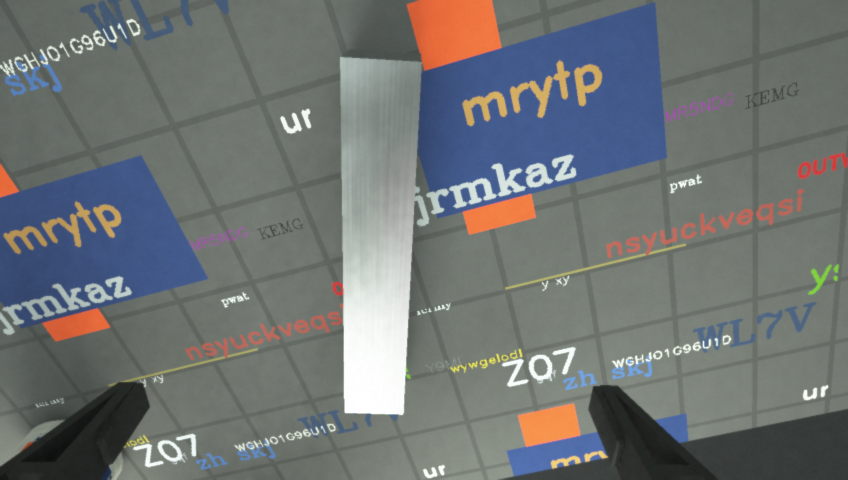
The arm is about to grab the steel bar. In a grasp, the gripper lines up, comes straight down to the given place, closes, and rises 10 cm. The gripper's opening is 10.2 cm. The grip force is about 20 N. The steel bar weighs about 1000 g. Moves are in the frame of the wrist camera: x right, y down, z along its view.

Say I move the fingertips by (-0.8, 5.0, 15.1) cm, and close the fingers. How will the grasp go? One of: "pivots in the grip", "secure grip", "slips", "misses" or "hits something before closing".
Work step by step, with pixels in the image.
Open fingertips: (288, 402) and (481, 403)
Their height above the table: 1.1 cm
Way in: clear.
Between the pads: nothing. They close 0.5 cm to the side of it.
Answer: misses

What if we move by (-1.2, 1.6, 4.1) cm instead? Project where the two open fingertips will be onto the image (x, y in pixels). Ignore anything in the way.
(179, 404) and (507, 406)

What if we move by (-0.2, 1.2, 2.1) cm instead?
(183, 413) and (557, 415)

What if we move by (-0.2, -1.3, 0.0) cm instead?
(140, 336) and (582, 340)
